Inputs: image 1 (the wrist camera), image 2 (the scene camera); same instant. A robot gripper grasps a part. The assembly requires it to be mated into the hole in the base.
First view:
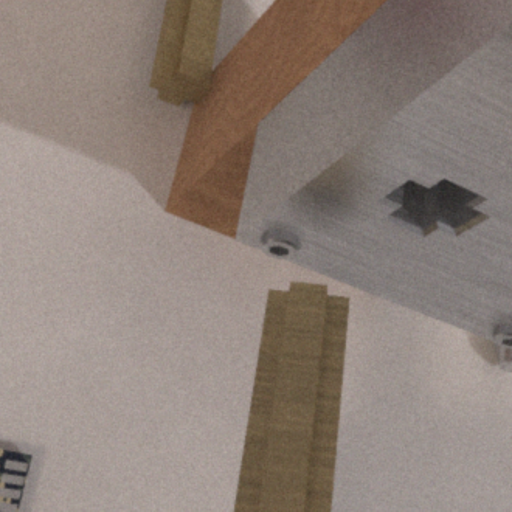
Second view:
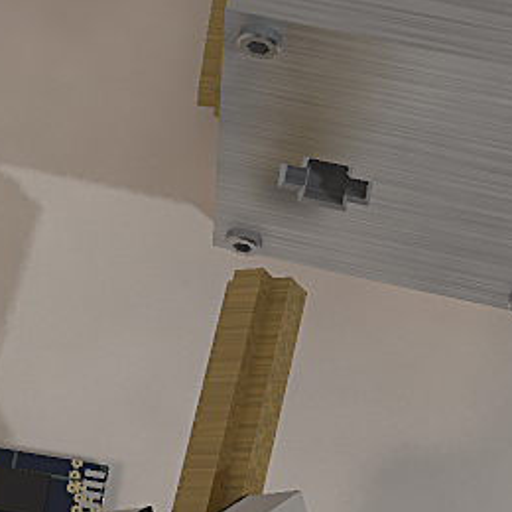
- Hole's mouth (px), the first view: [433, 209]
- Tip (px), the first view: [309, 301]
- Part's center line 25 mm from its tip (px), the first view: [287, 478]
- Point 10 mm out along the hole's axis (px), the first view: [432, 272]
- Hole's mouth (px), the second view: [324, 184]
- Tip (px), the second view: [267, 287]
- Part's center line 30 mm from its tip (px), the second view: [228, 451]
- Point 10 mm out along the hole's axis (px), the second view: [312, 239]
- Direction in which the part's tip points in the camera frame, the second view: [0.24, -0.83, 0.50]
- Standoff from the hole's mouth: 8.9 mm
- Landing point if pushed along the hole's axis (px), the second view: [278, 240]
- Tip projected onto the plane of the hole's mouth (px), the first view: [315, 248]

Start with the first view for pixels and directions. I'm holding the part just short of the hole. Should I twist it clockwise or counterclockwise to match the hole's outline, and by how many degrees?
Clockwise, 32 degrees.

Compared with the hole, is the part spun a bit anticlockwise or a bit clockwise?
anticlockwise

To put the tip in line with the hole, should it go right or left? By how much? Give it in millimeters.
Right, 17.5 mm

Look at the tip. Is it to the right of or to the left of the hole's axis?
Left

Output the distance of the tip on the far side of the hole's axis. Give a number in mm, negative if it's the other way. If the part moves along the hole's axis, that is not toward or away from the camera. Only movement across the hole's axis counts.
15.4

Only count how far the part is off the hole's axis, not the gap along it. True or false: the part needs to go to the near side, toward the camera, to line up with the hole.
True
